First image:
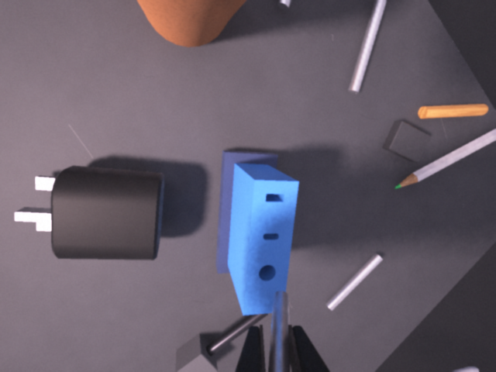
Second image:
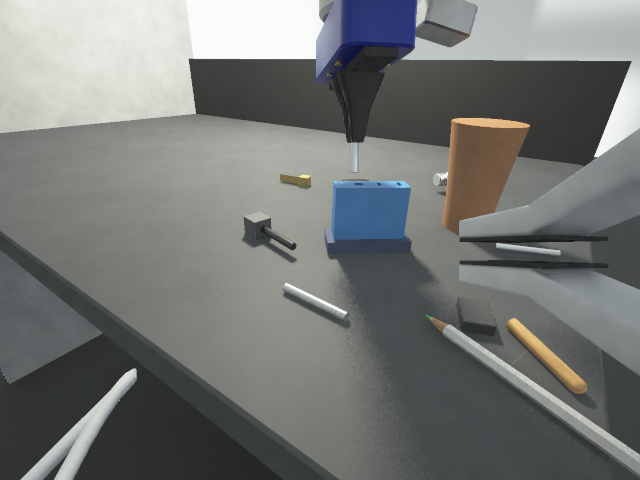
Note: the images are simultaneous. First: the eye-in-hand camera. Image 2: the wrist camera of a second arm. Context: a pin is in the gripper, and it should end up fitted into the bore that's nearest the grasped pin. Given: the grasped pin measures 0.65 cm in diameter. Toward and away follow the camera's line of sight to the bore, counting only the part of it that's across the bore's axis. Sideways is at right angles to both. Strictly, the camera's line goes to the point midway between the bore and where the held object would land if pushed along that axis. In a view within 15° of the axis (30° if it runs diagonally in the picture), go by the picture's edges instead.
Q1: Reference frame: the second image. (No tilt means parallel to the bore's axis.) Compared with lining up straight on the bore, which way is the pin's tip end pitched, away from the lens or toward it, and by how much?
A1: Toward the lens, 19°
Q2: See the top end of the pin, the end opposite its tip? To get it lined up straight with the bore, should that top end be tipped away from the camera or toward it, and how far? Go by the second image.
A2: Toward the camera, 19 degrees.
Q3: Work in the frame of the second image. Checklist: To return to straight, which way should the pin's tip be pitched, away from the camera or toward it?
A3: The tip should be pitched 19° away from the camera.
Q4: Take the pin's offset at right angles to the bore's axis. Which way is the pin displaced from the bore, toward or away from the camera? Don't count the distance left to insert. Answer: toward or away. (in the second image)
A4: toward
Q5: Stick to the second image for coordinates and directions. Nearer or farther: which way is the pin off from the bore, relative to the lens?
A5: Nearer
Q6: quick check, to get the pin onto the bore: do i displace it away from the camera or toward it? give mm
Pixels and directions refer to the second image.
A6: away from the camera, 4 mm
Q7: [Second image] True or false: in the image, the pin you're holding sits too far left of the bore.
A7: True
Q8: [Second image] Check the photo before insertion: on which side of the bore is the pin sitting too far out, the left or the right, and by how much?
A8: The left, 4 mm
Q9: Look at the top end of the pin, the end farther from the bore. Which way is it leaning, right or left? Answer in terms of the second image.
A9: Left
